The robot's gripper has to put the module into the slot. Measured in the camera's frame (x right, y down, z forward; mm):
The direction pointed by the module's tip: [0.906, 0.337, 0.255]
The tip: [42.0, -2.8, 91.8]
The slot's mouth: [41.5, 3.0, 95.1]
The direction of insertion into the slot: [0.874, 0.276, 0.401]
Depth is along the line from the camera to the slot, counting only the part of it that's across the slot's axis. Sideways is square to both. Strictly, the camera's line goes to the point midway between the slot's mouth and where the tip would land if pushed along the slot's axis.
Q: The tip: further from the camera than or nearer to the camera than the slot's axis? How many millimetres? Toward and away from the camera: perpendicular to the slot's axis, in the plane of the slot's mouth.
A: 1.5 mm nearer
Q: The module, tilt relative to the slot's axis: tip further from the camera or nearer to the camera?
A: Nearer
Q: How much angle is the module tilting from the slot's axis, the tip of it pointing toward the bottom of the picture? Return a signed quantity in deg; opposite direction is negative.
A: +1
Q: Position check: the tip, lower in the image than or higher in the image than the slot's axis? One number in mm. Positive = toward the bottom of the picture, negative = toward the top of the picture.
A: -6.0
